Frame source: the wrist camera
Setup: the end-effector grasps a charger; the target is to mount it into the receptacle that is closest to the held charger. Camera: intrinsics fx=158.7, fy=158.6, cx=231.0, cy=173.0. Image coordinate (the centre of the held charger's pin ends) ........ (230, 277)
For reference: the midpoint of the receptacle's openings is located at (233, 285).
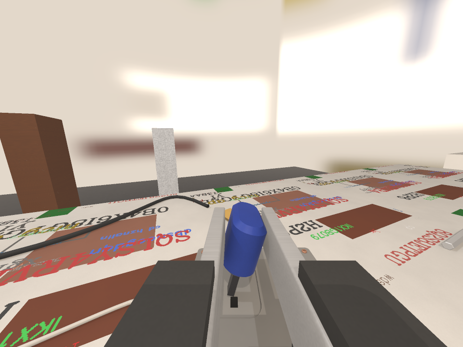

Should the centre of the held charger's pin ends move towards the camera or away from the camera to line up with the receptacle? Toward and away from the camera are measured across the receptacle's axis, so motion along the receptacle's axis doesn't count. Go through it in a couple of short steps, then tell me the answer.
Bottom at (230, 277), receptacle at (233, 285)
Gap along the axis ≈ 3.1 mm
Pushed straight in, it lands at (230, 280)
Its miss has a component of 4.7 px away from the camera
Scale that way ≈ 1.3 px/mm
Offset = 4.7 / 1.3 = 3.6 mm
Final answer: towards

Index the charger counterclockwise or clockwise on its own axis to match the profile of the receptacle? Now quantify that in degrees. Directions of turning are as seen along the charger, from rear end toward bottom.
0°

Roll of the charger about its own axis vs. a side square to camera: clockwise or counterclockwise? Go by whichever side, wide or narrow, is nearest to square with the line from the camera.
counterclockwise

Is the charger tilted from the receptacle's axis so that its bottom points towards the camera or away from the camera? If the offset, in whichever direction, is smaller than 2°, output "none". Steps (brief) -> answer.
Bottom at (230, 277)
30 mm back along its center line: (241, 238)
If it were straight, that would be at (229, 237)
The difference has a component of 0.5 px away from the camera
At about 0.93 px/mm, that's 0.5 / 0.93 = 0.5 mm
Its rear end leans asin(0.5 / 30) = 1° that way, so its bottom points towards the camera
Final answer: none

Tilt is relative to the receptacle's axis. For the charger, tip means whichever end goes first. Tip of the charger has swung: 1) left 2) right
1
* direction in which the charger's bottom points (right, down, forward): [-0.24, 0.95, 0.18]
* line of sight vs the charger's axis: 48°
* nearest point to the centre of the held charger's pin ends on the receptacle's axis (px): (233, 281)
